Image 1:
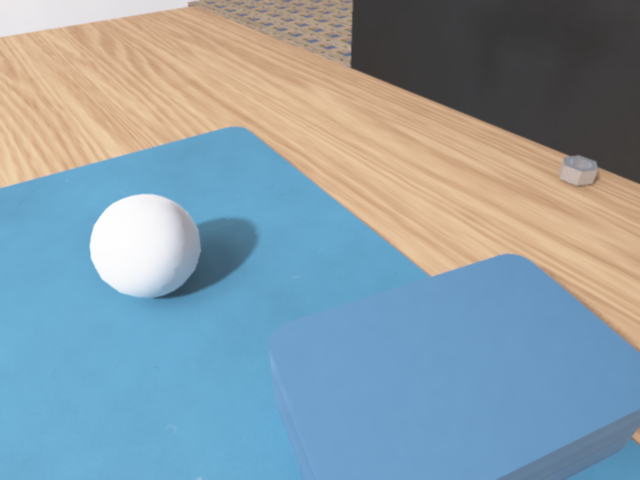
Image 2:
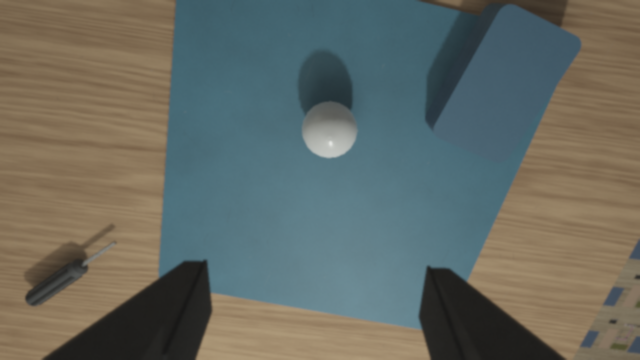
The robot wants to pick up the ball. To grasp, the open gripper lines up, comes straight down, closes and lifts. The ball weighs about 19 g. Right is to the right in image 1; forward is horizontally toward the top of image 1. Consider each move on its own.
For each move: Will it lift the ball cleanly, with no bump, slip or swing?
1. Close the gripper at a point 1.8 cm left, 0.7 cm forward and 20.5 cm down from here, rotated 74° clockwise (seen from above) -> No
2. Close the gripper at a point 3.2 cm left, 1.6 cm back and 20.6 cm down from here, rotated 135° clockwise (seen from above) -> No
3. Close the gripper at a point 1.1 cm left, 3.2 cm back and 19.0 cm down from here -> No
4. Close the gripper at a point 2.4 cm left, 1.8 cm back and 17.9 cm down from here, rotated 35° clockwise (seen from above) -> No
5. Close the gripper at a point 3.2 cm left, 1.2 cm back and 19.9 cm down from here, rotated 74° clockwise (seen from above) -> No
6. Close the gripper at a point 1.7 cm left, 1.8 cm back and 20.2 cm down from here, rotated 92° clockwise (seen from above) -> Yes
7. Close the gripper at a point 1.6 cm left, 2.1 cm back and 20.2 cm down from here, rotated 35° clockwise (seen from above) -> Yes
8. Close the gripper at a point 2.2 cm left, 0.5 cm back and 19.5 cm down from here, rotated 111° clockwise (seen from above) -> No
